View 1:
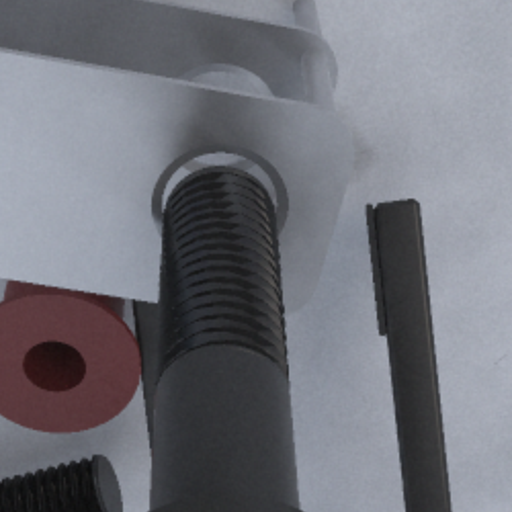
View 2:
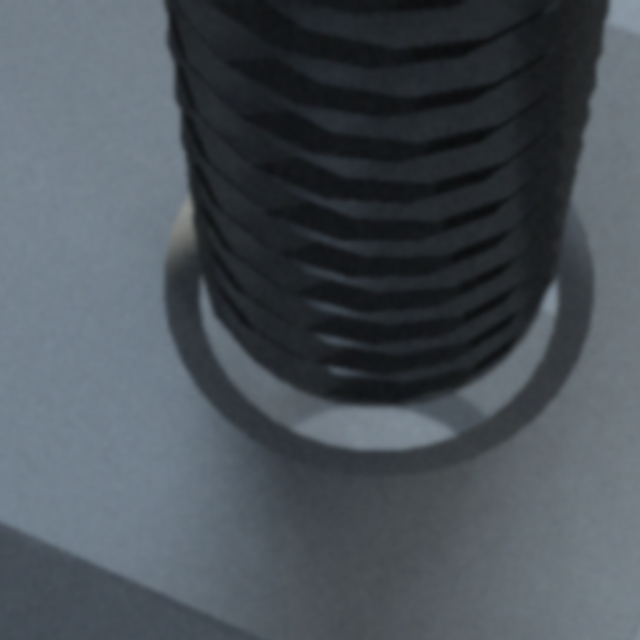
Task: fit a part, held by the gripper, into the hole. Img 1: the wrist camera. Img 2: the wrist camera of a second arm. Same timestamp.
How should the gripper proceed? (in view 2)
It's lined up and straight, so push it straight in.
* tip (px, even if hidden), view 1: (219, 213)
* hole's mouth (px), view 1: (219, 207)
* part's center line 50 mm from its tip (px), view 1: (222, 390)
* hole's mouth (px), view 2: (379, 279)
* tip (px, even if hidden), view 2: (378, 254)
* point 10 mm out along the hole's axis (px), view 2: (382, 178)
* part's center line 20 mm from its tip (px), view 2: (384, 23)
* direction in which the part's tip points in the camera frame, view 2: [0.00, 0.29, 0.96]
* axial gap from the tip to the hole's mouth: 2 mm
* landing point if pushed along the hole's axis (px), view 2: (377, 277)
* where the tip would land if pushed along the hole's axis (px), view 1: (219, 206)
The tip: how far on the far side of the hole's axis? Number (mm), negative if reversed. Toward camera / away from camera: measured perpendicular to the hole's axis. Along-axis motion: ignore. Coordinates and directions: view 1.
0
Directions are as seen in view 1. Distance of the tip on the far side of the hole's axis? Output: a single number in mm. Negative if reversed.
0
